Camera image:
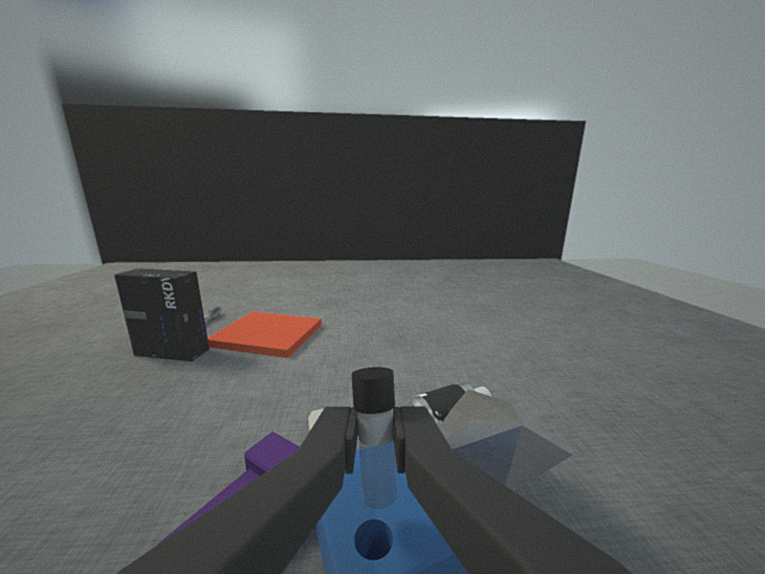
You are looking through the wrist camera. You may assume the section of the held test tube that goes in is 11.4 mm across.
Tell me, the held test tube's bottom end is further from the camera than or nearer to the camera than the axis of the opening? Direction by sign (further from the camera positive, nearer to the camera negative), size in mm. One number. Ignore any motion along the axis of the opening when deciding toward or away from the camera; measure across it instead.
+4.9
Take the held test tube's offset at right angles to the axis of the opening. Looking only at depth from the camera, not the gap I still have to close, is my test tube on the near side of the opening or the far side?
It's on the far side.
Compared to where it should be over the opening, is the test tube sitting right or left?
right
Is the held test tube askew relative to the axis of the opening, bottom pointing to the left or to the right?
Right
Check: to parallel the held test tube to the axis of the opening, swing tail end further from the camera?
No
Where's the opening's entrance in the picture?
(373, 538)
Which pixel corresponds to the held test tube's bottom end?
(379, 497)
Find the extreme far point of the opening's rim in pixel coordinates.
(373, 519)
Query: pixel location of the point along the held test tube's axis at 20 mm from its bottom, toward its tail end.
(376, 436)
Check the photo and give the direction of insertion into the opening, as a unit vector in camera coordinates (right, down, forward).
[-0.01, 0.96, 0.29]
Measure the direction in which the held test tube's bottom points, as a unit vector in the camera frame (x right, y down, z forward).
[0.06, 1.00, 0.01]
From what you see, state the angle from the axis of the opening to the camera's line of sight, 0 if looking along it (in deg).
35 degrees
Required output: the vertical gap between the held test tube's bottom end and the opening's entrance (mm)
11.3 mm
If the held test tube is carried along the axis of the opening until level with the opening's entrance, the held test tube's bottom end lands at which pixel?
(379, 523)
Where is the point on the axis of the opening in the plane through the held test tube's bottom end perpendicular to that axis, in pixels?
(373, 512)
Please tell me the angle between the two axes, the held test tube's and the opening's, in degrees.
17 degrees
